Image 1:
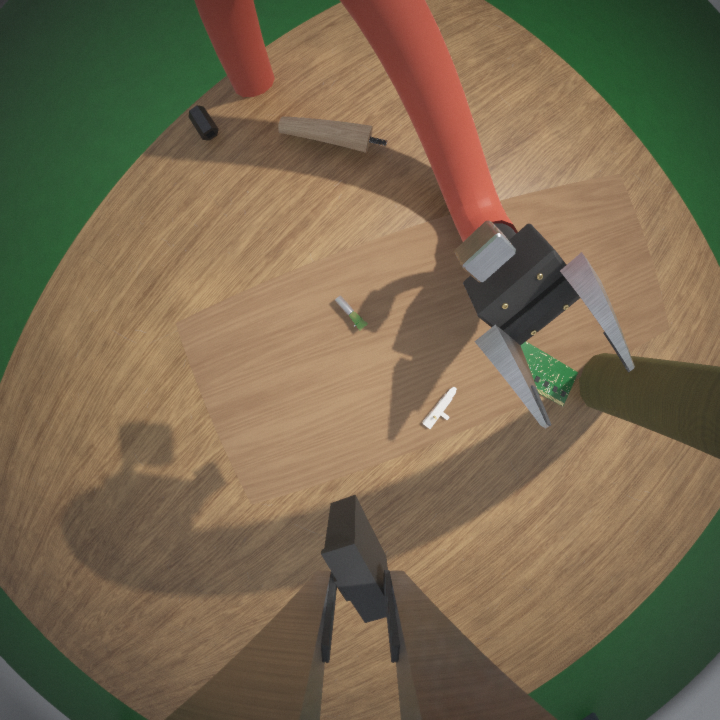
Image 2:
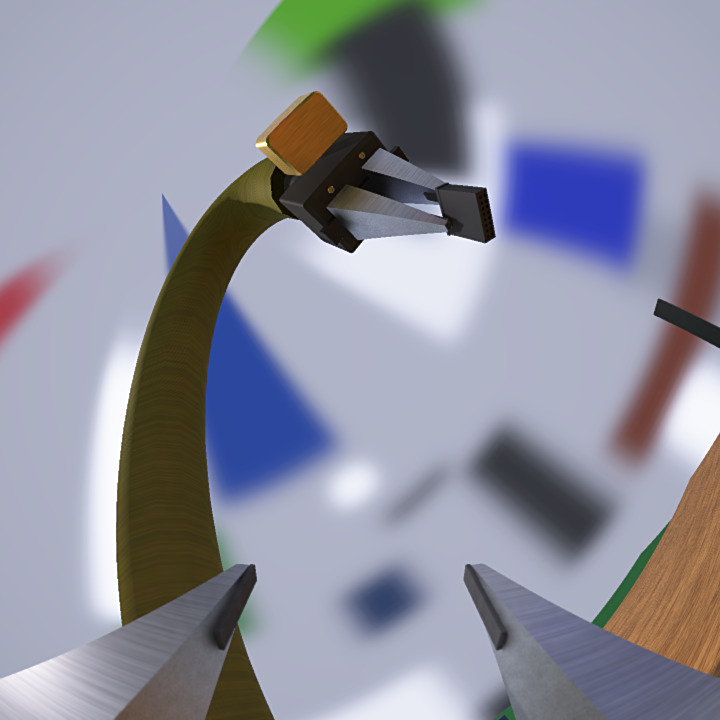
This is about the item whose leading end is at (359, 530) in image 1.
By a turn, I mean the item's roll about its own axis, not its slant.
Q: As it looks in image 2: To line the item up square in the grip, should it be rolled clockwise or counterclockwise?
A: Counterclockwise
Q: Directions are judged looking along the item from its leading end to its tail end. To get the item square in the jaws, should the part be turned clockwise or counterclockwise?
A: Counterclockwise
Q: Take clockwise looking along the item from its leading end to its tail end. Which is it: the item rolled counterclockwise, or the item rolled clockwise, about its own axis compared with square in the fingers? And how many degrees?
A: Clockwise, 23°
